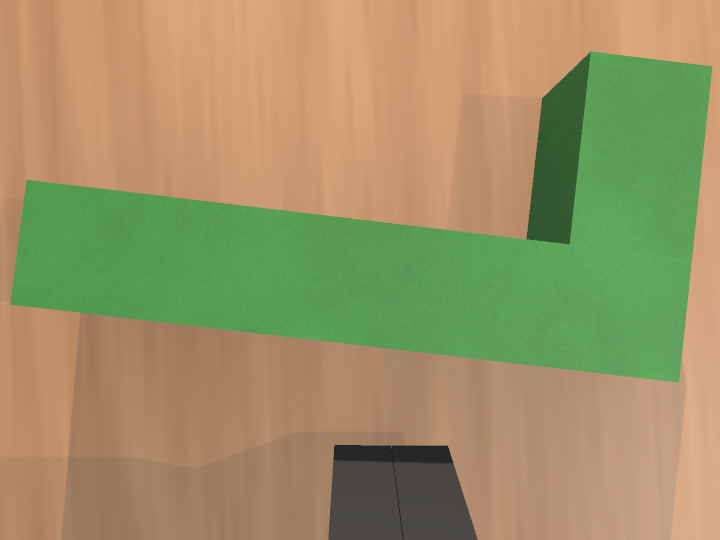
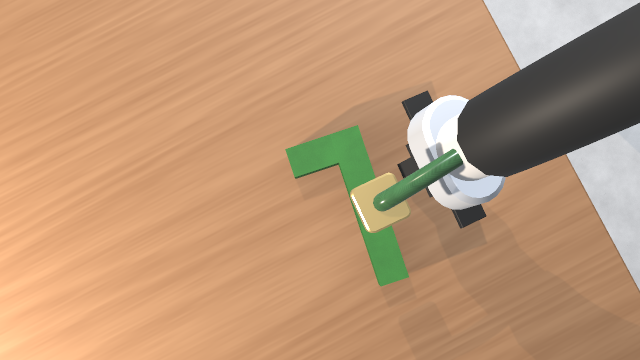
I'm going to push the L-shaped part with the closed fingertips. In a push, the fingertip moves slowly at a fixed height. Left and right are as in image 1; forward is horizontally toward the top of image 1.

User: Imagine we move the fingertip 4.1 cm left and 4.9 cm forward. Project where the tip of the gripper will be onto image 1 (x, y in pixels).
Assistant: (228, 273)

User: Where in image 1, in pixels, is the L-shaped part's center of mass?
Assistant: (412, 255)

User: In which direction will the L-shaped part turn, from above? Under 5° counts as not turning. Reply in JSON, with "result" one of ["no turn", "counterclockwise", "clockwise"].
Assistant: {"result": "clockwise"}
